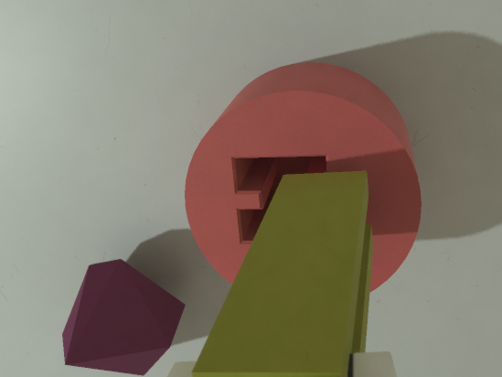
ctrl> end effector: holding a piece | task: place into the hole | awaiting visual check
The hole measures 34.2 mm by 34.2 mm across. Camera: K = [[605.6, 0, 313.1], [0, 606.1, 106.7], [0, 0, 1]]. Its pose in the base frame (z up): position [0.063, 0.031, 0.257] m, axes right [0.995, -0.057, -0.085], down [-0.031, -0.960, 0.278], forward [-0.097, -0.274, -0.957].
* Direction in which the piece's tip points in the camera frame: [0.13, -0.28, 0.95]

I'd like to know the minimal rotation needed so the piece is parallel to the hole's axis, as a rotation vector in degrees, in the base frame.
[0, 3, 0]
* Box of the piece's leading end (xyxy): [285, 171, 372, 248]
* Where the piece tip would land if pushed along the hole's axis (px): [329, 202]
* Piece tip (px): [328, 211]

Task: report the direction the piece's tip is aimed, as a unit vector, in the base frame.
[0.05, 0.00, -1.00]

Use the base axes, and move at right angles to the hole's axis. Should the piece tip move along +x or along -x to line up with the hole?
-x
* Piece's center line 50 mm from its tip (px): [309, 289]
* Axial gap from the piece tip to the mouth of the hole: 7 mm
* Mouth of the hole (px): [282, 200]

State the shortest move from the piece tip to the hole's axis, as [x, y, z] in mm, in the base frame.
[-17.8, 1.1, 0.0]
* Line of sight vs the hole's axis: 26°

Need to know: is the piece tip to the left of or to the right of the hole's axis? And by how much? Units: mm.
Right, 17 mm

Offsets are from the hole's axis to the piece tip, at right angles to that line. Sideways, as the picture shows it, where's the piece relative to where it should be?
Too far right

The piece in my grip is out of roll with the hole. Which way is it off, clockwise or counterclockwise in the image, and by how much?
Counterclockwise, by 3°.

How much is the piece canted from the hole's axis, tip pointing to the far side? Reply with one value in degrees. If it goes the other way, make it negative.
-1
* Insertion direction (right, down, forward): [0.08, -0.28, 0.96]
